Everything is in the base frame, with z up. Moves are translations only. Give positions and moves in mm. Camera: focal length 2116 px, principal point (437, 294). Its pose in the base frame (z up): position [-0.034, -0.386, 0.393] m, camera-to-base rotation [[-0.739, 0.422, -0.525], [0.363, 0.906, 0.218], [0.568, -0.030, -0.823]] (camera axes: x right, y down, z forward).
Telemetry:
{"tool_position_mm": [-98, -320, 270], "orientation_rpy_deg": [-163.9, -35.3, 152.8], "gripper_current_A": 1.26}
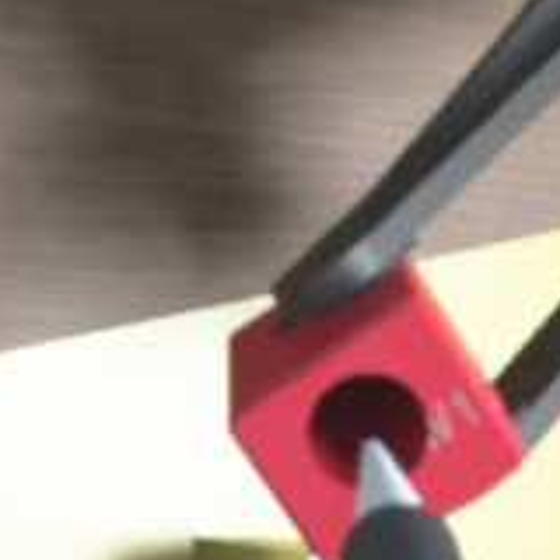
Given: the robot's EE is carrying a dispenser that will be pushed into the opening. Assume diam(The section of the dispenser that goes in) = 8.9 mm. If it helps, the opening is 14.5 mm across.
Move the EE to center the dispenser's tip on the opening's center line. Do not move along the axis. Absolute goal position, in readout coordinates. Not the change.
[-98, -318, 270]

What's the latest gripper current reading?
1.26 A
